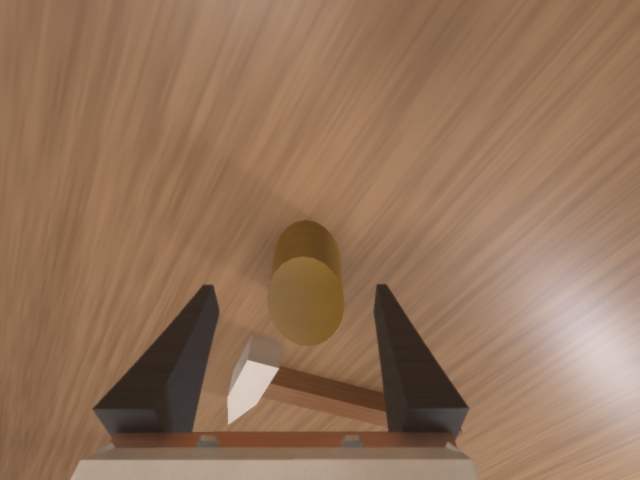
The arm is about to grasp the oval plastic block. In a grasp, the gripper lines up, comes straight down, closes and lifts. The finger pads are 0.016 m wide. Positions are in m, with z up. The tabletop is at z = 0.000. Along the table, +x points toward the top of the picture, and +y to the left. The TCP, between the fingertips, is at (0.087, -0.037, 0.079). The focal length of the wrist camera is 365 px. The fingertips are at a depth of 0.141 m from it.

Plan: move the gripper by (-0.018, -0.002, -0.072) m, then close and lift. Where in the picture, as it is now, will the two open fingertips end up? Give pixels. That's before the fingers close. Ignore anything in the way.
(254, 231) and (361, 230)

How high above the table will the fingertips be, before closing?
0.007 m

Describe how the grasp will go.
It's held firmly, and lifts cleanly.

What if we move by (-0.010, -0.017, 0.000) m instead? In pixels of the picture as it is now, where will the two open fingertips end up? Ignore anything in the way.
(262, 315) and (414, 315)

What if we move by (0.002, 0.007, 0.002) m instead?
(197, 298) and (358, 297)
